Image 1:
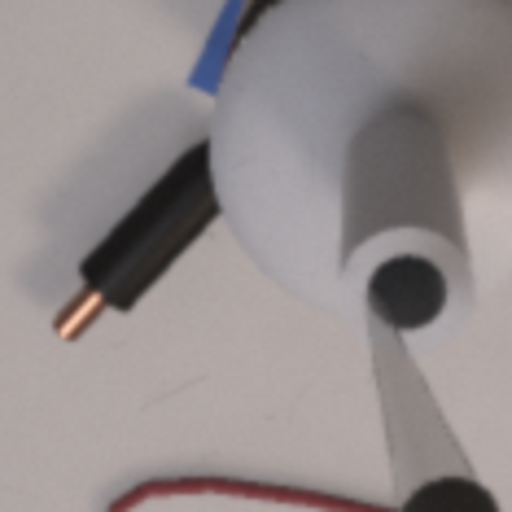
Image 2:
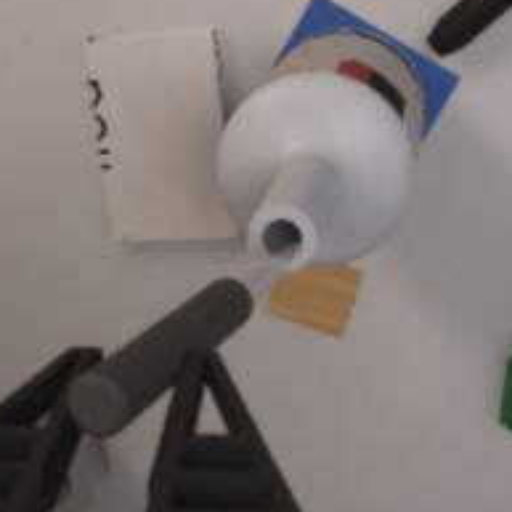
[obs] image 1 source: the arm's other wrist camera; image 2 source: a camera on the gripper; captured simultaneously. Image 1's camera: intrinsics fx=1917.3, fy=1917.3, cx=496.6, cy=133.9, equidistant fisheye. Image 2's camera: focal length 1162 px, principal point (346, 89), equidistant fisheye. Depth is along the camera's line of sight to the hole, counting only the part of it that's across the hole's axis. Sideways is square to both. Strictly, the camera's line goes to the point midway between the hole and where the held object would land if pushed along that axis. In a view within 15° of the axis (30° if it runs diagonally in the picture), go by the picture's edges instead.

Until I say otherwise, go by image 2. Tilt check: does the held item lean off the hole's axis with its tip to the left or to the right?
Right

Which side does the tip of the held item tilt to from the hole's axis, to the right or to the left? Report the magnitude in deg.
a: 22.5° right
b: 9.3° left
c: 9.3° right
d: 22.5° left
c

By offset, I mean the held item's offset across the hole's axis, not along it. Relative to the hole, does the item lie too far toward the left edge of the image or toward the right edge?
It lies too far toward the right edge.

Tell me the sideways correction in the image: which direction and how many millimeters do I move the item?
Left, 4 mm

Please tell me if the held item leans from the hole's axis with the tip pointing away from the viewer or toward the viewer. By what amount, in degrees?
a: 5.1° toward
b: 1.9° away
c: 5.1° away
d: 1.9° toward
b

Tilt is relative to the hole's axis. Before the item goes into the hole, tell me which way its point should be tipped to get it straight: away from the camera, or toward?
Toward
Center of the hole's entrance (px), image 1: (407, 292)
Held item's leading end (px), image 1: (369, 294)
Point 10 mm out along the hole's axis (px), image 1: (409, 329)
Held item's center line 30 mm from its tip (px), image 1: (420, 442)
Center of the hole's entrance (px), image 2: (282, 238)
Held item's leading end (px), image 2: (300, 246)
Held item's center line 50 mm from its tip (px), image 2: (213, 314)
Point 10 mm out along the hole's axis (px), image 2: (274, 254)
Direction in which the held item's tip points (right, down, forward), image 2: [0.23, -0.08, 0.97]
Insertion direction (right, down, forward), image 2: [0.10, -0.18, 0.98]
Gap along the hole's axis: 2 mm
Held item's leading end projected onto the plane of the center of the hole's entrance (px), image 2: (301, 243)
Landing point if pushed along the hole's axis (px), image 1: (369, 287)

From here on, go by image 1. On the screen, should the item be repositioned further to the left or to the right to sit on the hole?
It should be repositioned further to the right.

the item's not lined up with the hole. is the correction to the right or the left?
to the right
